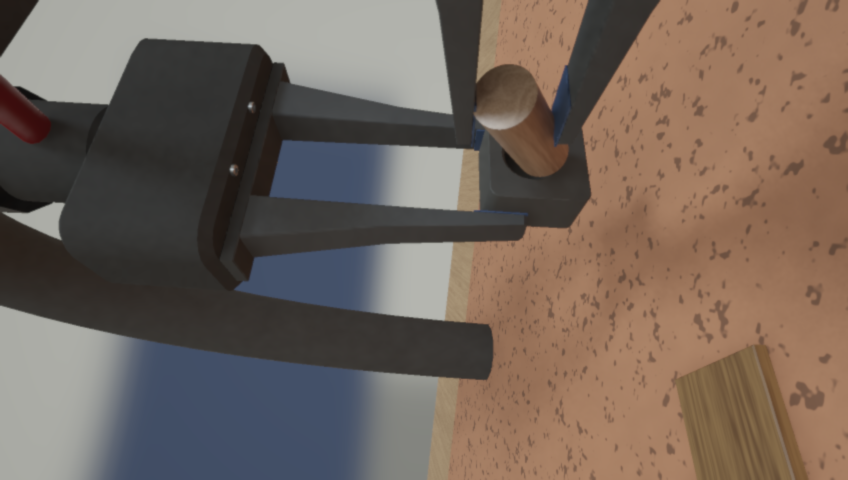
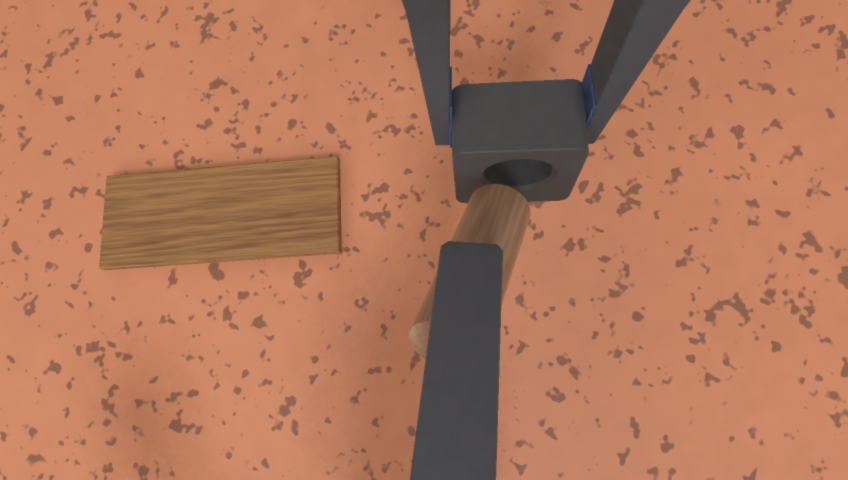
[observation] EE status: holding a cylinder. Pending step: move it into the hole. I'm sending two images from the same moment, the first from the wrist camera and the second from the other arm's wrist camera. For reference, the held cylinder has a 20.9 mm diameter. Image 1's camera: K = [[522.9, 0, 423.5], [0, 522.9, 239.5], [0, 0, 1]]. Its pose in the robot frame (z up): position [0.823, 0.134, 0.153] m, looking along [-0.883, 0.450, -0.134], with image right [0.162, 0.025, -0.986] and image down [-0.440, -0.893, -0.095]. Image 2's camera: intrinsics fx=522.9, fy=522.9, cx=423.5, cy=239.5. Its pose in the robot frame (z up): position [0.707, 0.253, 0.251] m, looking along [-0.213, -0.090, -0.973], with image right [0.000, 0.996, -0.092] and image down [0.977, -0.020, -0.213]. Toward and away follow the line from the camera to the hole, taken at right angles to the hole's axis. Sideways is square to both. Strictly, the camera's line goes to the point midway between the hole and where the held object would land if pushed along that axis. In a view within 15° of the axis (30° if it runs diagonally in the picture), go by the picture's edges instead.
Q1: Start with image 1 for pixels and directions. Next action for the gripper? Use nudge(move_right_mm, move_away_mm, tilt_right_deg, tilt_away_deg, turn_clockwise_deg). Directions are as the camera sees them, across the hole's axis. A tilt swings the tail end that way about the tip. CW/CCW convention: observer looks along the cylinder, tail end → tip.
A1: nudge(-3.5, 5.6, 18, 28, 0)
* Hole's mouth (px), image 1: (531, 154)
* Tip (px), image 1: (542, 151)
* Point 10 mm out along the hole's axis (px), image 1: (537, 140)
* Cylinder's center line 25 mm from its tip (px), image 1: (527, 131)
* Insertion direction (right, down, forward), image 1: [-0.07, 0.45, 0.89]
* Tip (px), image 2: (499, 209)
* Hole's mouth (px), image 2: (517, 176)
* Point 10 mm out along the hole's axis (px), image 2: (519, 203)
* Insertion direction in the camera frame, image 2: [0.01, -0.95, 0.30]
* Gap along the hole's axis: 11.3 mm
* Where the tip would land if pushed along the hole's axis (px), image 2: (498, 177)
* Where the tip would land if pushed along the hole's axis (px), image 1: (534, 167)
